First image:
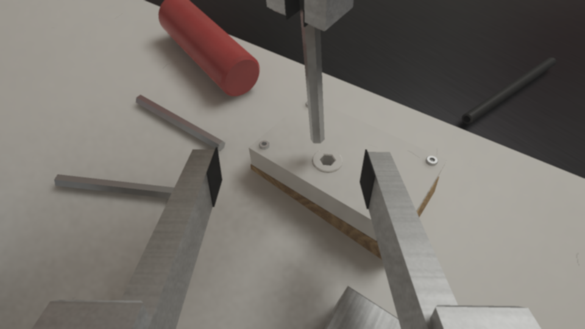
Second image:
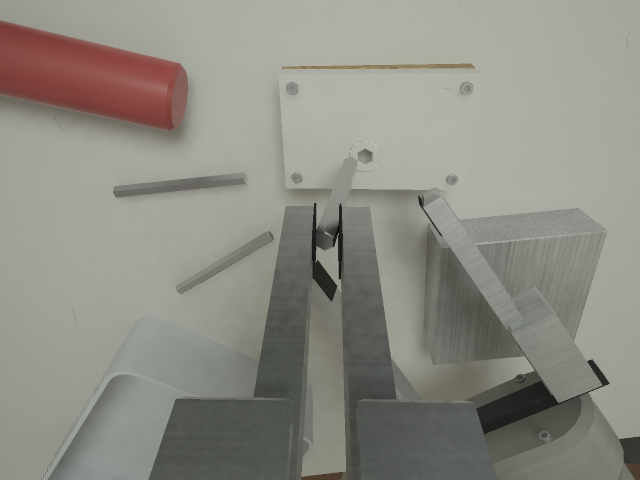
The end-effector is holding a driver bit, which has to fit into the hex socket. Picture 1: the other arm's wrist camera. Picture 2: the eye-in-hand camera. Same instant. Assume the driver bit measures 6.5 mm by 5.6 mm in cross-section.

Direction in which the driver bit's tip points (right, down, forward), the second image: [0.16, -0.48, 0.86]
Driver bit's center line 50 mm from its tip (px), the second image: (332, 218)
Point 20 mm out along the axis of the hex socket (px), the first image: (330, 127)
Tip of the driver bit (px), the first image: (317, 139)
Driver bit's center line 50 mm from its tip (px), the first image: (310, 29)
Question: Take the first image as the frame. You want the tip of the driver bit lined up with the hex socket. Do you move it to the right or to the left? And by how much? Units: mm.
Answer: Right, 5.2 mm
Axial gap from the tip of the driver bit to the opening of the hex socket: 8.8 mm
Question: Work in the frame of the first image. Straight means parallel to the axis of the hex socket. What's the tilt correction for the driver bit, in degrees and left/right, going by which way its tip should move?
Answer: 5° left
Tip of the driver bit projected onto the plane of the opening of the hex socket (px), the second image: (350, 156)
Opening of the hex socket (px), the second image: (365, 157)
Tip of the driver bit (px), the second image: (350, 163)
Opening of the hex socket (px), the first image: (327, 159)
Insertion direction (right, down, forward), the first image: [0.02, 0.64, 0.77]
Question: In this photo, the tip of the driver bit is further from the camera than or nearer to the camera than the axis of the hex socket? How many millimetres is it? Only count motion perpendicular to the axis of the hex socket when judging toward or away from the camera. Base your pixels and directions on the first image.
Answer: Further, 3.6 mm
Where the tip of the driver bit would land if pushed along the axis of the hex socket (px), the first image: (316, 153)
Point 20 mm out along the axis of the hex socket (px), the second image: (366, 174)
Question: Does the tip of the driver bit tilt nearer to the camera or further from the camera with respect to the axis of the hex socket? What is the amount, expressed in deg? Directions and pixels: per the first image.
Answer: Nearer, 4°
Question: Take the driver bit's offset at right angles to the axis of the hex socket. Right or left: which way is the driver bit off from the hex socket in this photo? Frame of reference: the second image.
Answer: It's off to the left.
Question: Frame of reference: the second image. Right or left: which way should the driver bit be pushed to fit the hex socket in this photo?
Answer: It should be pushed to the right.
